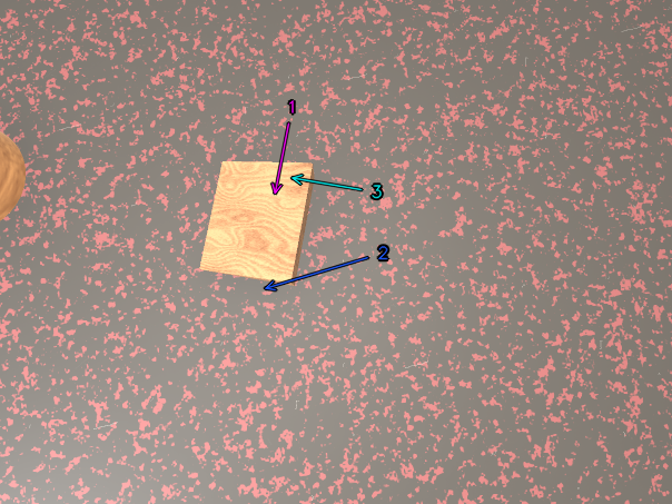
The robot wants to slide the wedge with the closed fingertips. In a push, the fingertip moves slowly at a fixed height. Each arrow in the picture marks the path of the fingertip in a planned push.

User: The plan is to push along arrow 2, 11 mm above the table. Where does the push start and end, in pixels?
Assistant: From (367, 257) to (265, 288)

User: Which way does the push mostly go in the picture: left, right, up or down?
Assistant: left

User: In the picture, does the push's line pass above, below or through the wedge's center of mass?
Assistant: Below it

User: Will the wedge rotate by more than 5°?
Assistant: Yes
